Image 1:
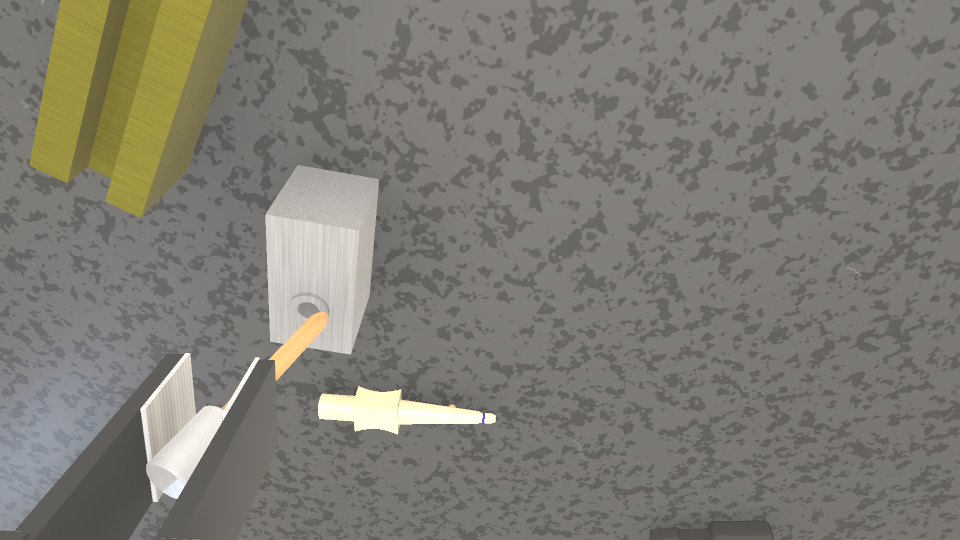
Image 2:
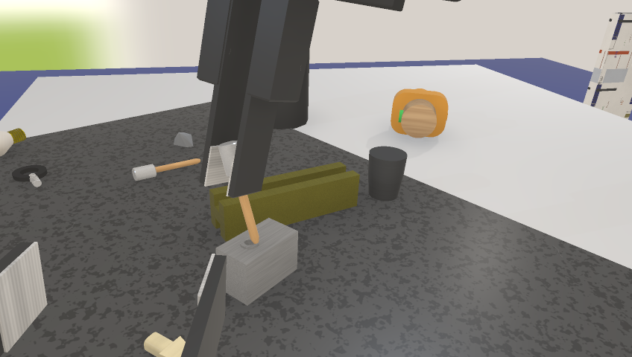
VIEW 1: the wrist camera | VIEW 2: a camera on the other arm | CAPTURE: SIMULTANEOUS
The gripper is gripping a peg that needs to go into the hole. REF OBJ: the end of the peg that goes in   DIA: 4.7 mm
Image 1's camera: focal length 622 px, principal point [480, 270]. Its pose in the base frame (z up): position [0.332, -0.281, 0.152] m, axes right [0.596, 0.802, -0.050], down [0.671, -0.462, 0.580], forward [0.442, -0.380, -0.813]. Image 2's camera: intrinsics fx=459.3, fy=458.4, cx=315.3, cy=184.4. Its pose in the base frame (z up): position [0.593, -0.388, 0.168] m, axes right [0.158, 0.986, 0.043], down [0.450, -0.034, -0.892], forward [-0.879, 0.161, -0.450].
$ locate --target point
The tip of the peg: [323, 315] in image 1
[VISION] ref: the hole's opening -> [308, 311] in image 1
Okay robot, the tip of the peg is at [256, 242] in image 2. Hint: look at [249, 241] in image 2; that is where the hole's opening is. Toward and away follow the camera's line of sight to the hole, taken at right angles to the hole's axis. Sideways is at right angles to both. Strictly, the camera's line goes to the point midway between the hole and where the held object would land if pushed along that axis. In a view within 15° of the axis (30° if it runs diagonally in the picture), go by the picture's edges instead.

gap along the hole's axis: 1.2 mm
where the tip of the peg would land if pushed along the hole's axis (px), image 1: [324, 312]
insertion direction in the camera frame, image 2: [-0.04, 0.89, 0.45]

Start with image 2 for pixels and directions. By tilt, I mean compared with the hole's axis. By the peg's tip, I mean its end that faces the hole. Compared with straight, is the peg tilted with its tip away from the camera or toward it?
It's tilted with its tip toward the camera.

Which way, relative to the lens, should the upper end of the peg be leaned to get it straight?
Toward the lens
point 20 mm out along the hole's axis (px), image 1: [284, 364]
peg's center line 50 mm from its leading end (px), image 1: [186, 461]
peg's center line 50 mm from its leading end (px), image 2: [231, 153]

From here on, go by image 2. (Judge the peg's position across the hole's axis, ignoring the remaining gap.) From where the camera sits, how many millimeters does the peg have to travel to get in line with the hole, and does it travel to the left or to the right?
3.5 mm, to the left

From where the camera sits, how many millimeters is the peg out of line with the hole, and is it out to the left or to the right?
3.5 mm, to the right

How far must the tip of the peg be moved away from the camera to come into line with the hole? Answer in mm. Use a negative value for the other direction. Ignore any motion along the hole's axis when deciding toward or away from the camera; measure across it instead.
2.8

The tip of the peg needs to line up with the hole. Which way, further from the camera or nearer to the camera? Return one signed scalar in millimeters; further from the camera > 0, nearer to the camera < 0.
2.8
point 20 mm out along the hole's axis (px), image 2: [248, 209]
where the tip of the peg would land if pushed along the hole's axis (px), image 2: [256, 244]
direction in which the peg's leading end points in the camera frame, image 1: [0.35, -0.52, 0.78]

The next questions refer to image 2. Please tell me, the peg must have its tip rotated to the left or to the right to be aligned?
To the left.

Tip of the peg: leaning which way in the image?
Right
